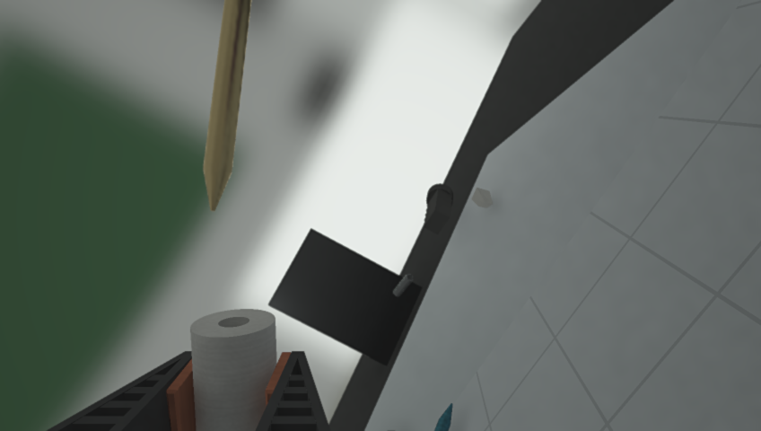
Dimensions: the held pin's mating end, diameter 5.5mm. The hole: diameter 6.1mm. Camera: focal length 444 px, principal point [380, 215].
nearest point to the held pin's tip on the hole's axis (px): [228, 210]
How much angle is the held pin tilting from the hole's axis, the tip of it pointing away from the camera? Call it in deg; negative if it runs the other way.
-15
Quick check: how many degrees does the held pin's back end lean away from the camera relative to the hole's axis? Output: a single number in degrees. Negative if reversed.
15
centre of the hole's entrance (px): [234, 321]
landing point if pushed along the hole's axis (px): [218, 323]
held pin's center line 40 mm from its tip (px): [235, 25]
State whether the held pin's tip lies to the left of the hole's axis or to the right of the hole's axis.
left
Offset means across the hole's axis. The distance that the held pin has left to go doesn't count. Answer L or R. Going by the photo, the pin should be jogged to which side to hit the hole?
R
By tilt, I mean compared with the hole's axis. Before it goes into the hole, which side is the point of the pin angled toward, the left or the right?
It's angled toward the left.
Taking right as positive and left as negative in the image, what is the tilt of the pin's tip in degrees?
-9°
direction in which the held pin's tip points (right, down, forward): [-0.05, 0.98, -0.18]
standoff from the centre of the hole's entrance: 23 mm
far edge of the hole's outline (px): [233, 317]
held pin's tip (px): [212, 211]
